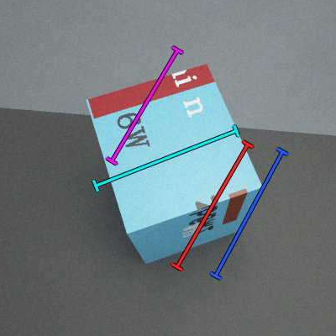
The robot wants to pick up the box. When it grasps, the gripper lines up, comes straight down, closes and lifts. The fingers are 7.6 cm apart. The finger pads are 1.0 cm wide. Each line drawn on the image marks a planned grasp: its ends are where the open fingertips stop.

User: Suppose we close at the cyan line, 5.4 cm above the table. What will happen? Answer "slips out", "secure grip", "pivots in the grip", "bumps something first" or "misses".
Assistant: secure grip
